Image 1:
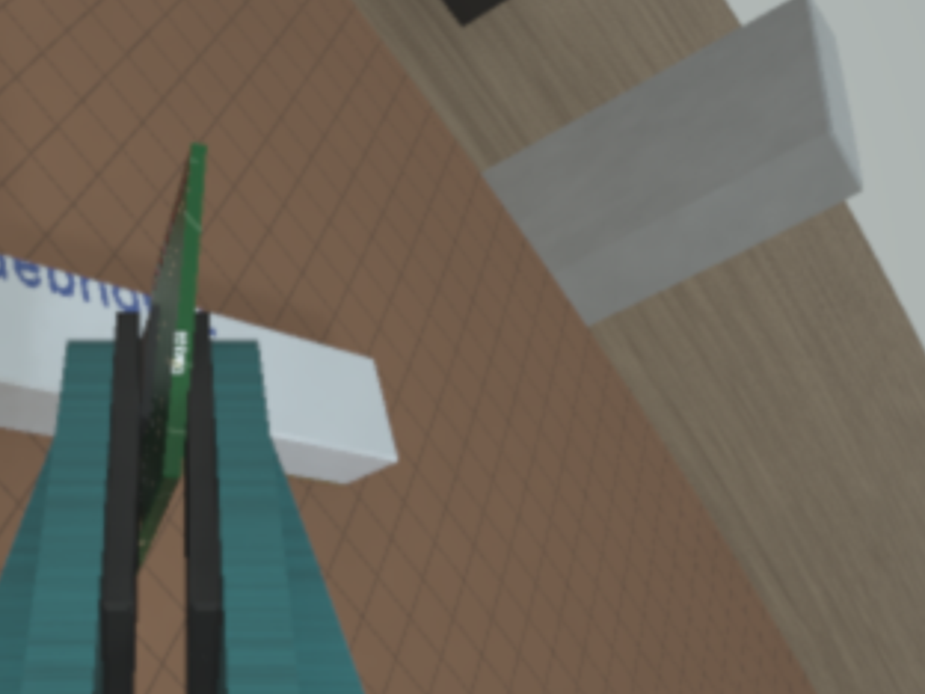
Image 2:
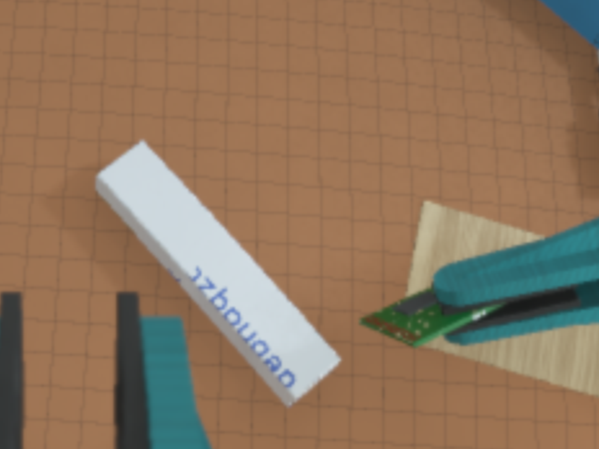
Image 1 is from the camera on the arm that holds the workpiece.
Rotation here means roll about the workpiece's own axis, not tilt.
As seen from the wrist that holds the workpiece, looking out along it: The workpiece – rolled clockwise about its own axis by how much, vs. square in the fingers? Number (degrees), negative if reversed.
9
